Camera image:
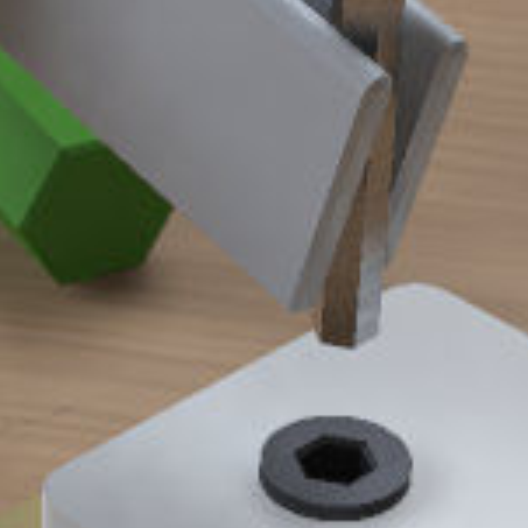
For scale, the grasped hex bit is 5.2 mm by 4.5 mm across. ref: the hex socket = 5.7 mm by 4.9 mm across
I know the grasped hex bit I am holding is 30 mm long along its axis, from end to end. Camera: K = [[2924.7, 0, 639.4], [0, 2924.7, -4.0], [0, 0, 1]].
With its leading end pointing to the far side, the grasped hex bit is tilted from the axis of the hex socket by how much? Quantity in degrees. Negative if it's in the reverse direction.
0
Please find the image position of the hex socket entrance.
[336, 459]
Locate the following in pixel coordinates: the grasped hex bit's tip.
[344, 333]
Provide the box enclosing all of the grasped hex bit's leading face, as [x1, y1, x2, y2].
[311, 314, 377, 351]
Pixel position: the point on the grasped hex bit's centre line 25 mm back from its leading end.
[365, 36]
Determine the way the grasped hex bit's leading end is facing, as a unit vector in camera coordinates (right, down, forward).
[-0.11, 0.89, 0.45]
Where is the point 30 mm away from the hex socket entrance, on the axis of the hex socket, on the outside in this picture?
[361, 116]
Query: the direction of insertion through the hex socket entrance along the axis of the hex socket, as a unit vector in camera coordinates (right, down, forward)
[-0.11, 0.89, 0.45]
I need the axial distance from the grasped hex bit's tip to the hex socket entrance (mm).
11.6 mm
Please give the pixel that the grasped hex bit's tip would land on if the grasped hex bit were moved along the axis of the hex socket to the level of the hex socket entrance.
[334, 460]
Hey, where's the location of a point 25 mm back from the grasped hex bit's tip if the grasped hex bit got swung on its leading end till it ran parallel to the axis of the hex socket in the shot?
[366, 36]
